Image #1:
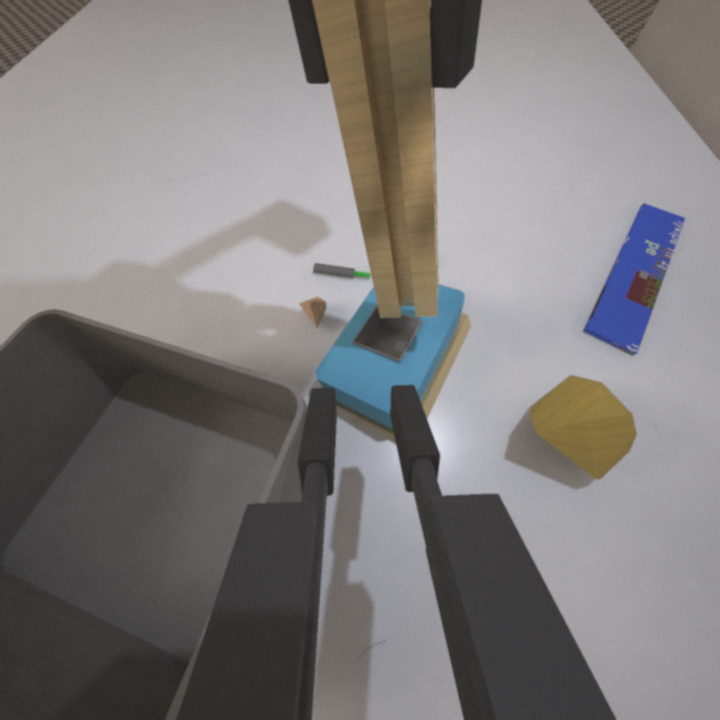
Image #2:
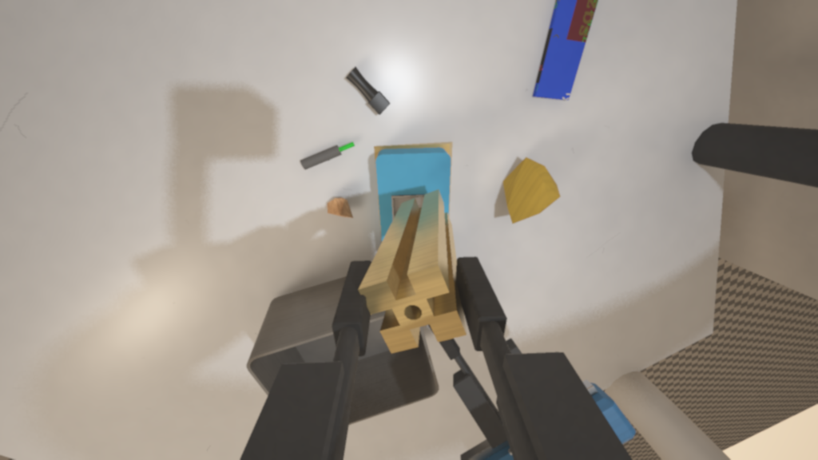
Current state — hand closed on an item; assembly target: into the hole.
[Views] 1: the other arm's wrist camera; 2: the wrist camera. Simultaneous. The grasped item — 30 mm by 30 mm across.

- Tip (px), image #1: [410, 298]
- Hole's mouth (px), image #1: [387, 330]
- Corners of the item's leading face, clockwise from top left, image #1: [387, 283], [438, 280], [437, 316], [380, 317]
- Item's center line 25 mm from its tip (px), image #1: [406, 259]
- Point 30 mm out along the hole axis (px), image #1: [383, 298]
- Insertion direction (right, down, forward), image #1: [0.15, 0.52, 0.84]
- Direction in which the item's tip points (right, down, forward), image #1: [0.21, 0.64, 0.74]
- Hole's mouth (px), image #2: [411, 214]
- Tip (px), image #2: [426, 213]
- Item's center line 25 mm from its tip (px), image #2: [425, 224]
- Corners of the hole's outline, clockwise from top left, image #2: [393, 197], [429, 196], [428, 229], [394, 230]
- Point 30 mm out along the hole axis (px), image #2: [413, 229]
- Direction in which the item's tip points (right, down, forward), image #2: [0.10, -0.35, 0.93]
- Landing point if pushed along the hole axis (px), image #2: [424, 202]
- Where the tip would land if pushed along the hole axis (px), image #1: [410, 325]
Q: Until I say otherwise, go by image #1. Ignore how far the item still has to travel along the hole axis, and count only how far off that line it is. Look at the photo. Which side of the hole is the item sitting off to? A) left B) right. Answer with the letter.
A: B
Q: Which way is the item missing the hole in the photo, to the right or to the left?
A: It's missing it to the right.
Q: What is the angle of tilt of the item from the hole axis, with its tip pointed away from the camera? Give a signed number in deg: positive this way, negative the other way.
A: -9
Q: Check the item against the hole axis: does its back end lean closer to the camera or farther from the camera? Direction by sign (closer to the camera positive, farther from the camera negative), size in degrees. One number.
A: -9
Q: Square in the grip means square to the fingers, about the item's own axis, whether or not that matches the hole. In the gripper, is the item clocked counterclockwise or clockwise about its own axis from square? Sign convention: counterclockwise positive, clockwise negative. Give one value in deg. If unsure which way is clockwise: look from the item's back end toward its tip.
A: 21
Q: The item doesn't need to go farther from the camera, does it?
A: No, it doesn't.
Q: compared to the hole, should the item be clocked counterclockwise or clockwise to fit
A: clockwise
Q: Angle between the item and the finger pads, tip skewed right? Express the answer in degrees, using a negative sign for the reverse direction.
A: 7
